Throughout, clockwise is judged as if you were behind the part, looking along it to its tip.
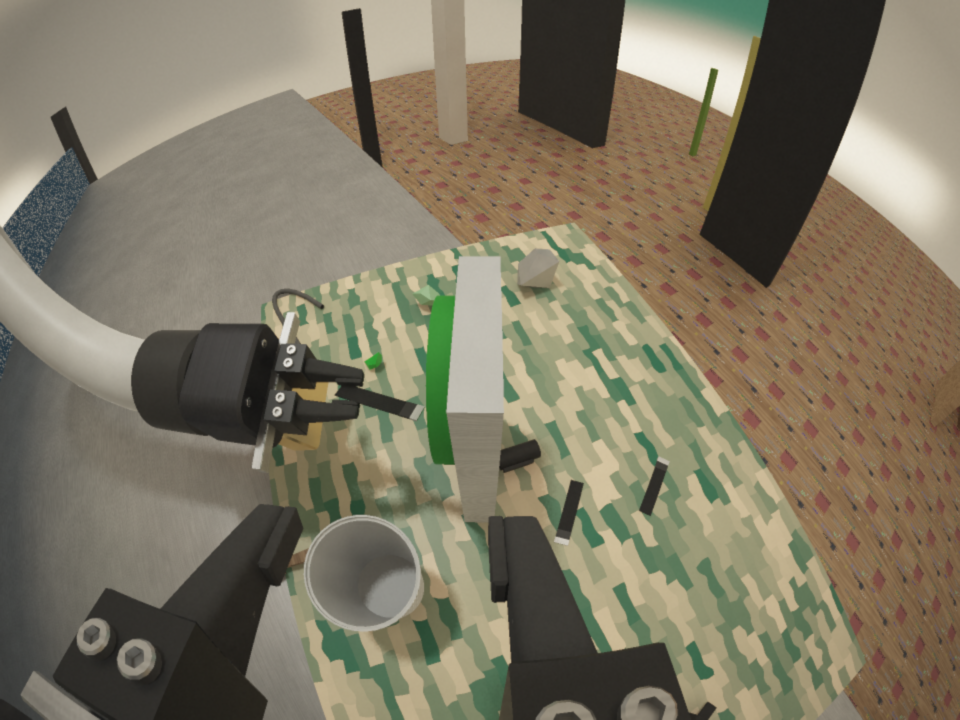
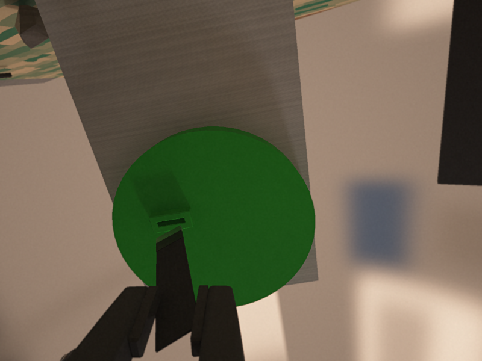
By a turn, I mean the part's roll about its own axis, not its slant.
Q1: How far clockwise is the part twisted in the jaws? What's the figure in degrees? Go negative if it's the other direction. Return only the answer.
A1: -25
